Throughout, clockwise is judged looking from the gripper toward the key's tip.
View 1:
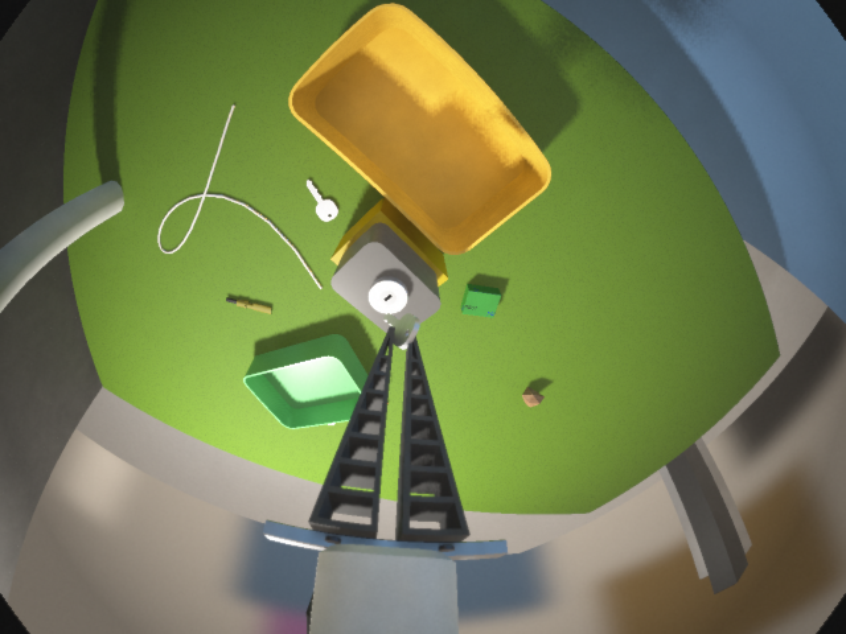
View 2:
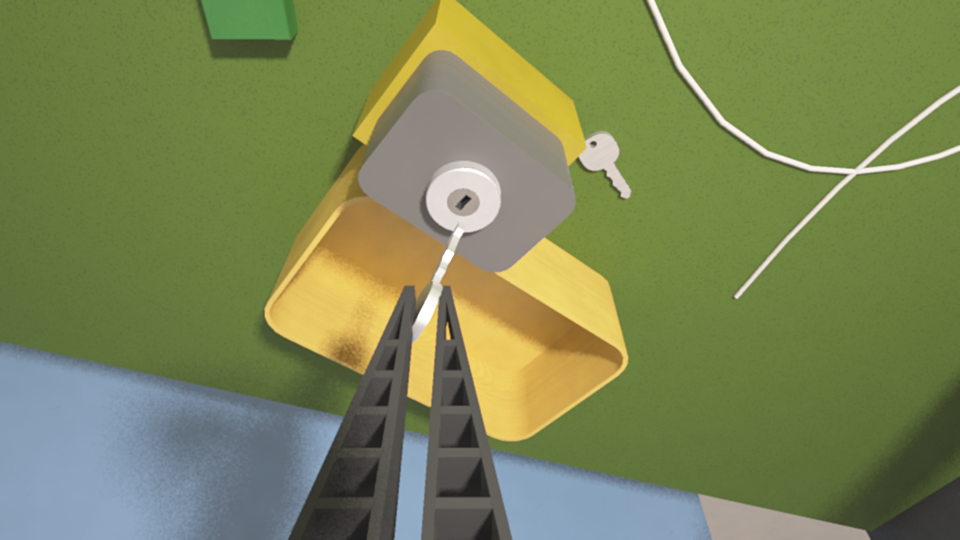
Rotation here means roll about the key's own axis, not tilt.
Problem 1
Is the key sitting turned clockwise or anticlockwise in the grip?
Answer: clockwise
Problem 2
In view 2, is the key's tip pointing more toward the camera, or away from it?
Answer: away
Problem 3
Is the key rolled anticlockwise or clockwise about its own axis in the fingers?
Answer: clockwise
